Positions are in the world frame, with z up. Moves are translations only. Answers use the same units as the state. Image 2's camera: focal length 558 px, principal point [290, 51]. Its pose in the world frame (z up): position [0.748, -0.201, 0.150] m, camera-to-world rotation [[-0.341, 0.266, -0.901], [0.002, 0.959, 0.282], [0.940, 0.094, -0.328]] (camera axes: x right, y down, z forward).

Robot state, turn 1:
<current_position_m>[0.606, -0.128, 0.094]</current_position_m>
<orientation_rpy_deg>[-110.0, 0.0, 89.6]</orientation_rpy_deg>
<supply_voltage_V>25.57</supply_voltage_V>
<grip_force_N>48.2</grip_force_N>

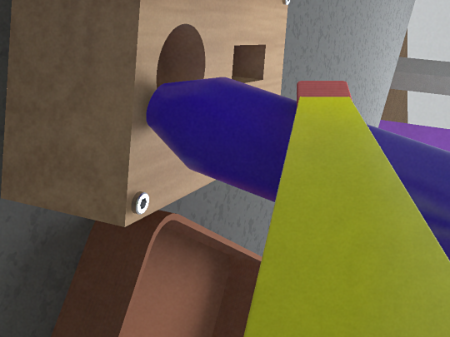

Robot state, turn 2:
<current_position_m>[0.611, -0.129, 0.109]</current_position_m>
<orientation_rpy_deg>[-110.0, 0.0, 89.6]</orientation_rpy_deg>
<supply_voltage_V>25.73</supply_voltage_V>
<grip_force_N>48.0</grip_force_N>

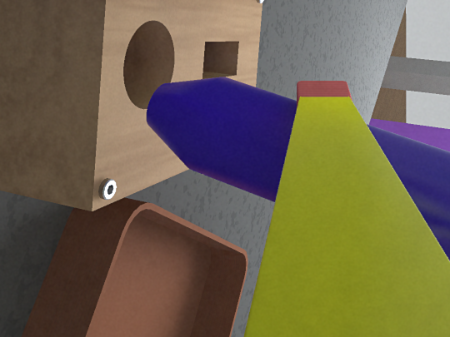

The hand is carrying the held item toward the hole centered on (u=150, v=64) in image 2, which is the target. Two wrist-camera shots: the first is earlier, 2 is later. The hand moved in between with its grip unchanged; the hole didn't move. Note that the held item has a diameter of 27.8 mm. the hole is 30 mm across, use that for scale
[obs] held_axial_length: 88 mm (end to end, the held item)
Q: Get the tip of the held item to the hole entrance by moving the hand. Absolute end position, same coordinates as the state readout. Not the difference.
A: [0.590, -0.133, 0.092]

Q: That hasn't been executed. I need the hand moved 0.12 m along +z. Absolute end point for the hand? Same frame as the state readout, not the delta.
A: [0.611, -0.129, 0.229]

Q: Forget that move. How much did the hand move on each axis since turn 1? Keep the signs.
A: [0.005, -0.001, 0.015]
